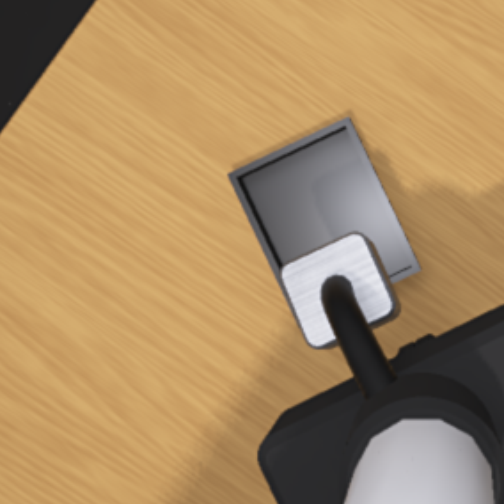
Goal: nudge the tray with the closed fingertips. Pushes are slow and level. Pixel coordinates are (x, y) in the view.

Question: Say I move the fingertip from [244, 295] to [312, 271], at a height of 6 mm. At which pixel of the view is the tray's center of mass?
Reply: [326, 221]

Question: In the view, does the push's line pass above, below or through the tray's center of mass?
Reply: Below it

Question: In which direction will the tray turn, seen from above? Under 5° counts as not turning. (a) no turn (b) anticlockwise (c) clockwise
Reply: b
